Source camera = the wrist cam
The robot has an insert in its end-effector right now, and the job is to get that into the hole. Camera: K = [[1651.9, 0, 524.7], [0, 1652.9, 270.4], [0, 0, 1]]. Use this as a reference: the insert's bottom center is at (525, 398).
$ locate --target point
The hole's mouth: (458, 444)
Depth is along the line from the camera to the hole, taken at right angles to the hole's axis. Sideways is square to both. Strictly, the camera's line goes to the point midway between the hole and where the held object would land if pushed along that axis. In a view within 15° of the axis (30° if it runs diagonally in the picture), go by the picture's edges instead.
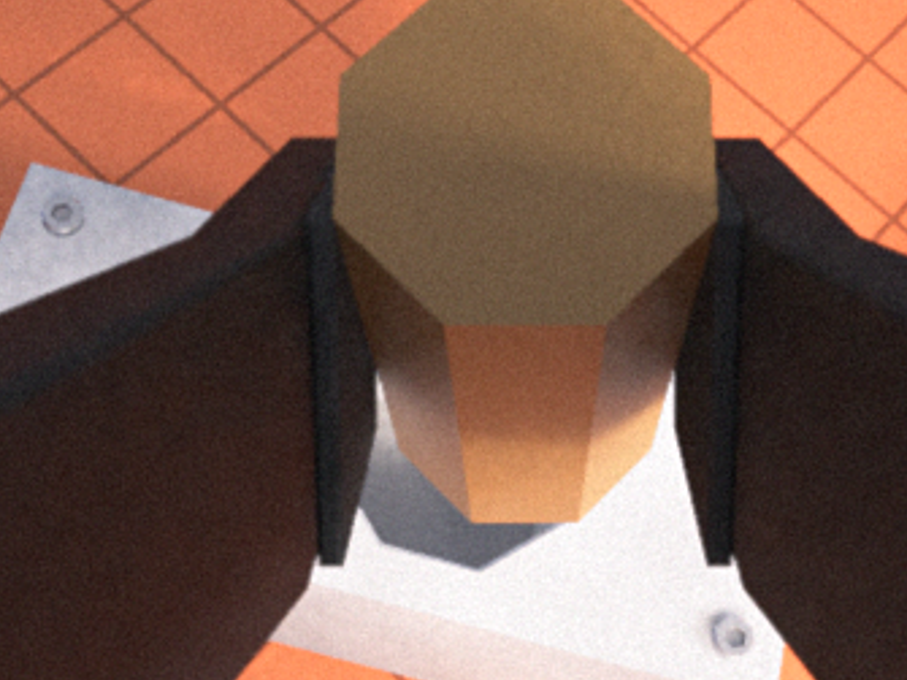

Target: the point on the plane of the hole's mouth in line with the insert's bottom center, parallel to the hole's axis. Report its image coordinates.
(491, 471)
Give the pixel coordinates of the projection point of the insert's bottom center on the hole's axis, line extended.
(488, 368)
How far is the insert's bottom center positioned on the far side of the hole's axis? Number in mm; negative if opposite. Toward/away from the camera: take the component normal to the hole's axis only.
-1
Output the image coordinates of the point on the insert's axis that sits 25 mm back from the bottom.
(525, 311)
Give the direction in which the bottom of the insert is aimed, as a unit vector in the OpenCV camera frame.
[0.00, 0.35, 0.94]
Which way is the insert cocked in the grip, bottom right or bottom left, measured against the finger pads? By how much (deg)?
0.0 degrees
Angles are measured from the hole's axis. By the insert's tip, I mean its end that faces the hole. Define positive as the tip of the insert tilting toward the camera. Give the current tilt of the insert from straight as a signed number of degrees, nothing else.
-8.5
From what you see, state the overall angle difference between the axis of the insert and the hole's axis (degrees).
11.0
